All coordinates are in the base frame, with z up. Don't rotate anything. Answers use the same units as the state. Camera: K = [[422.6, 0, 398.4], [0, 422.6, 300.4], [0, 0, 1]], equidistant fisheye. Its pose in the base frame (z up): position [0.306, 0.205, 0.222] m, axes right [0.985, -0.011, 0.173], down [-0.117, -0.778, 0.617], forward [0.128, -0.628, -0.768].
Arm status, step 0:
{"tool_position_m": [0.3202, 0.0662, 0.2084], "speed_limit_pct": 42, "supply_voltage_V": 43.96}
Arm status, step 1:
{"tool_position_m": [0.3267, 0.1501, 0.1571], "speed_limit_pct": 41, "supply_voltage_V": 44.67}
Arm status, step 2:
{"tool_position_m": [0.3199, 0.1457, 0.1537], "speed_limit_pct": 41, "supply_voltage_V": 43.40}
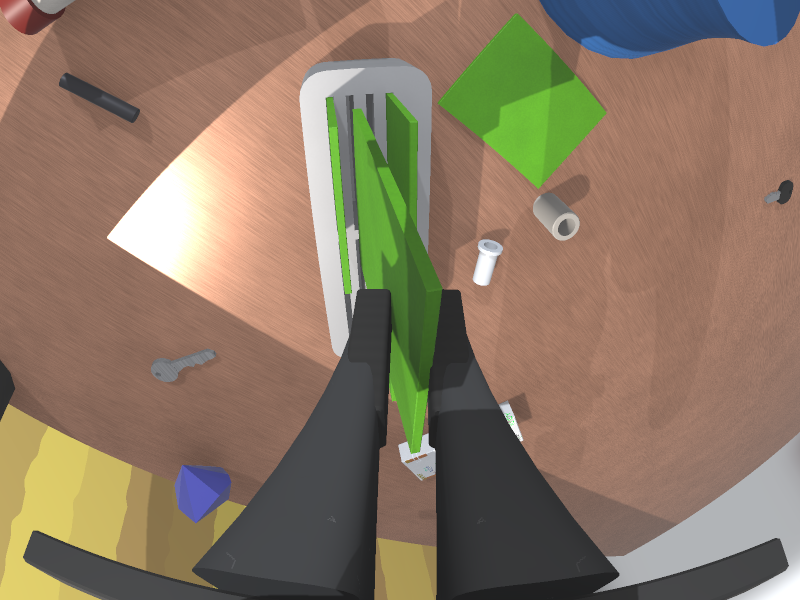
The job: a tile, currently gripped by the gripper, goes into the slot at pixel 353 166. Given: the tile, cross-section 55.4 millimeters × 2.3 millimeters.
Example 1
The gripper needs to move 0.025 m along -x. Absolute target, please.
[0.2949, 0.1457, 0.1537]
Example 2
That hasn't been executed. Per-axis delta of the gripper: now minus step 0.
[-0.0003, 0.0795, -0.0547]
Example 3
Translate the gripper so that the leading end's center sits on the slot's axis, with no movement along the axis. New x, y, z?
[0.3204, 0.1418, 0.1537]
